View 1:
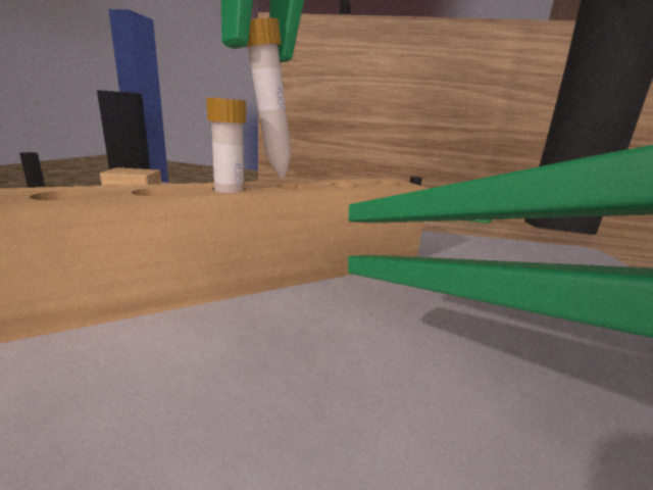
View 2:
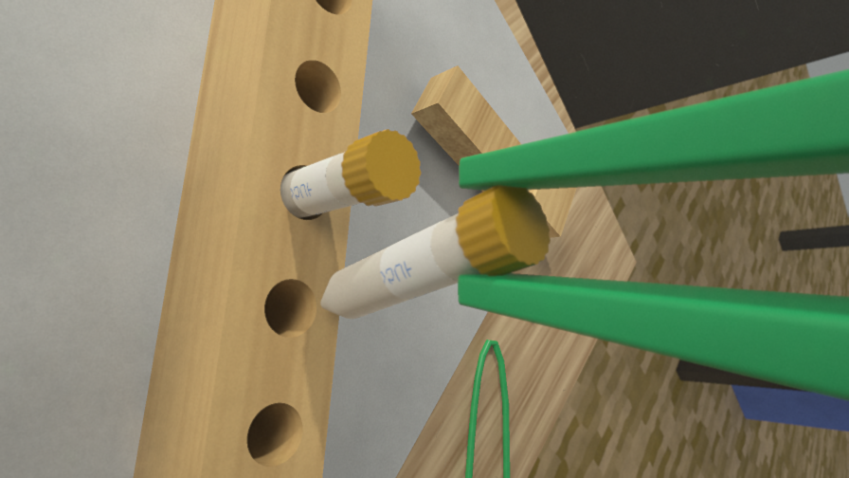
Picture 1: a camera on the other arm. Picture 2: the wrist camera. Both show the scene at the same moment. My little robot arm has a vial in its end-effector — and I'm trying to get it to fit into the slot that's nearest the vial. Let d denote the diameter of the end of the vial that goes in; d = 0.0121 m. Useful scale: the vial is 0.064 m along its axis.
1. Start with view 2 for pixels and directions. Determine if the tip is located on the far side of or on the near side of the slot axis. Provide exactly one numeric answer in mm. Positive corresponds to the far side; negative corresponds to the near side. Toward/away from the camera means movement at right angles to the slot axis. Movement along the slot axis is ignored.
8.0
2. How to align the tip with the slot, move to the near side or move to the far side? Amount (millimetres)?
Near side, 8.0 mm
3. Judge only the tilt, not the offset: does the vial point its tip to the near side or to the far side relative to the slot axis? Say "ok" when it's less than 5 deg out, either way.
ok
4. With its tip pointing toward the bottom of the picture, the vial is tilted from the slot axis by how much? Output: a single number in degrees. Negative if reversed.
12
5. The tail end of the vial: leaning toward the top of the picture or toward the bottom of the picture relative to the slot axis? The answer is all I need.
Up
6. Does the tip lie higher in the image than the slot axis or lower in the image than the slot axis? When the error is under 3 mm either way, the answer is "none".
none
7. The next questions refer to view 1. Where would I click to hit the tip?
[282, 177]
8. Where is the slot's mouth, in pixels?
[292, 186]
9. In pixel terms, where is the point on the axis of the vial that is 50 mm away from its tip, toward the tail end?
[264, 60]
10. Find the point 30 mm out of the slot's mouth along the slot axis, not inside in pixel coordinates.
[294, 119]
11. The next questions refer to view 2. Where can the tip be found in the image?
[325, 303]
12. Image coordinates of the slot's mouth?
[291, 308]
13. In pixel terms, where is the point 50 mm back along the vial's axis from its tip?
[464, 246]
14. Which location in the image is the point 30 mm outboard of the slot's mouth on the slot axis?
[364, 306]
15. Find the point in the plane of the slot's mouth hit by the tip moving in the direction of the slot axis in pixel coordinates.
[319, 303]
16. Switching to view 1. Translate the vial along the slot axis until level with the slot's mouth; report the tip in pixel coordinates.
[281, 183]
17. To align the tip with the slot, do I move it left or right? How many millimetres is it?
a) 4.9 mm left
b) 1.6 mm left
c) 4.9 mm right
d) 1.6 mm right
c
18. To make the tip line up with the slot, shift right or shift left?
Right
